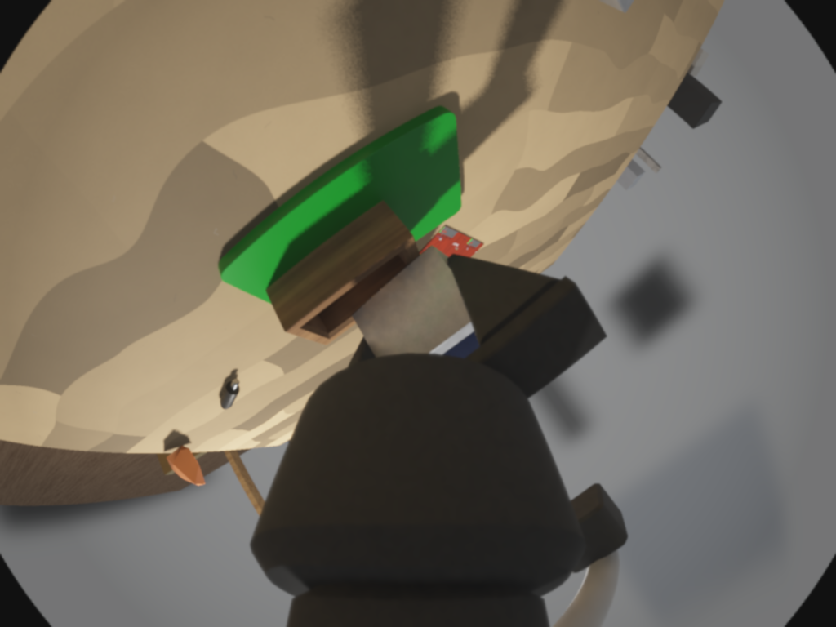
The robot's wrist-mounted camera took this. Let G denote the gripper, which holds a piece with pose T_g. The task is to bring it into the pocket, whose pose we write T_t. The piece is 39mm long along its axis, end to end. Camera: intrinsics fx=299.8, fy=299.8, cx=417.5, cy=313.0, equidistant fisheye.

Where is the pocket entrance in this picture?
(362, 298)
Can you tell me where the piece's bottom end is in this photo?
(401, 284)
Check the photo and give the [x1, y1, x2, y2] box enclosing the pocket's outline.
[304, 252, 414, 336]
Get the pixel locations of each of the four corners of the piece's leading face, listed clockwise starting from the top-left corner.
(352, 313), (430, 245), (447, 257), (378, 315)
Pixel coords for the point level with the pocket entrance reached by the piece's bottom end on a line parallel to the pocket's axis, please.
(399, 282)
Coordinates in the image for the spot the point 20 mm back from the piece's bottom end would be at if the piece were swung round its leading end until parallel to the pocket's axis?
(423, 315)
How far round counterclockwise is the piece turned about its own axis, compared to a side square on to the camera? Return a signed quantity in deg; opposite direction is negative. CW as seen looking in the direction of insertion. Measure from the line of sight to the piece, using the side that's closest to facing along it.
17.6
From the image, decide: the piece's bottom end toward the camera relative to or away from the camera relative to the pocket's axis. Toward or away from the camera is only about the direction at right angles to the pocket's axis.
away
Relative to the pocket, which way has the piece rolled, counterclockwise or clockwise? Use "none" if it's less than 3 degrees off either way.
counterclockwise
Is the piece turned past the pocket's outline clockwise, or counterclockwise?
counterclockwise
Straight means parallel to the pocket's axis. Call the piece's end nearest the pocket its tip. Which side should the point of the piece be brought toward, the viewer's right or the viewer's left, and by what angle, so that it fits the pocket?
The viewer's left, 2.3°
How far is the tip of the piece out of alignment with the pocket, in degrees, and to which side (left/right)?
2.3 degrees, right
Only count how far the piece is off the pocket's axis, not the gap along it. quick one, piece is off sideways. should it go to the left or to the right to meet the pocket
to the left
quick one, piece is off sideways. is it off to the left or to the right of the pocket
to the right
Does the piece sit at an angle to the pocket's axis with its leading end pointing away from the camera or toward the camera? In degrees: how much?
toward, 0.4 degrees
